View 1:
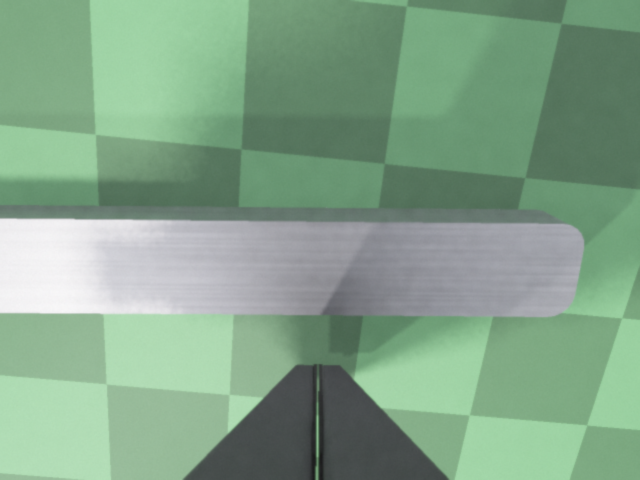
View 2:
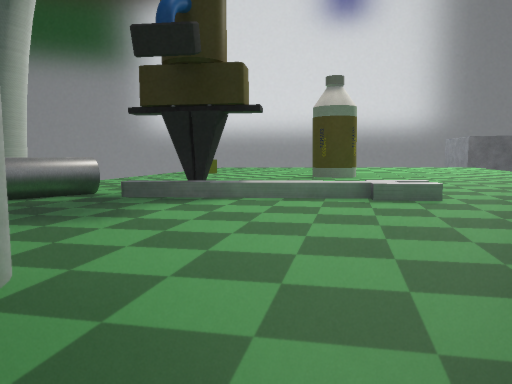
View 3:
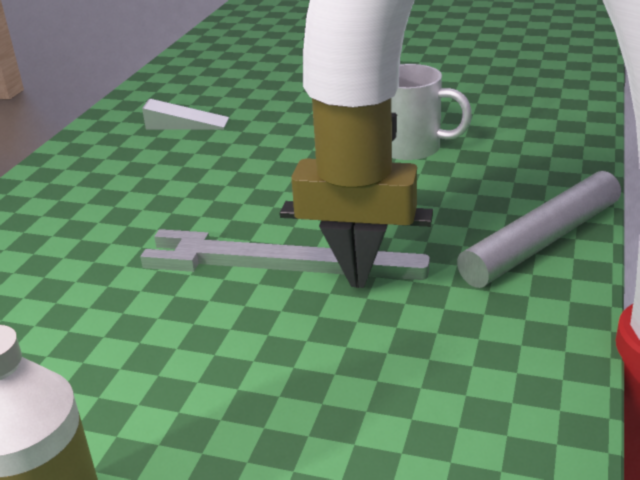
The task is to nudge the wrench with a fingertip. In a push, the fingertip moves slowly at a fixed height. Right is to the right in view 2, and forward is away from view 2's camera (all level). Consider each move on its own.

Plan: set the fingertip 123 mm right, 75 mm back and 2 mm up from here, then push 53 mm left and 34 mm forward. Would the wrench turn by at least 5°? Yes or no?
No

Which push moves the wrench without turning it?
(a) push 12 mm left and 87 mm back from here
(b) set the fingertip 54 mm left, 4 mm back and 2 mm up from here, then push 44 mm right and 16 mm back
(b)
